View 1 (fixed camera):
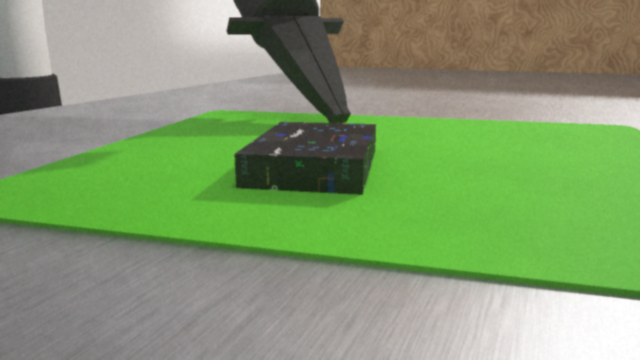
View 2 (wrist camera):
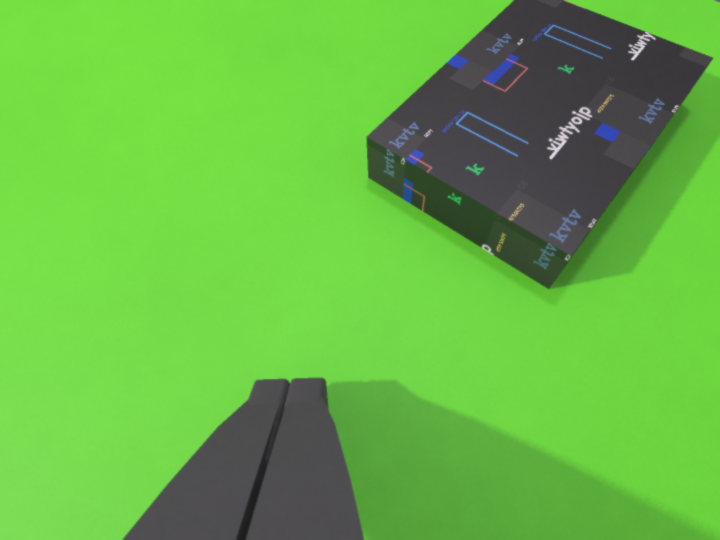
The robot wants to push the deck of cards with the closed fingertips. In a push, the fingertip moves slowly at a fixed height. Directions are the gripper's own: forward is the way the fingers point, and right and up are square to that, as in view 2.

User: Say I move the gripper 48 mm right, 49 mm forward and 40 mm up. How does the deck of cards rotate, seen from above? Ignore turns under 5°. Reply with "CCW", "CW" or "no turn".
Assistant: no turn
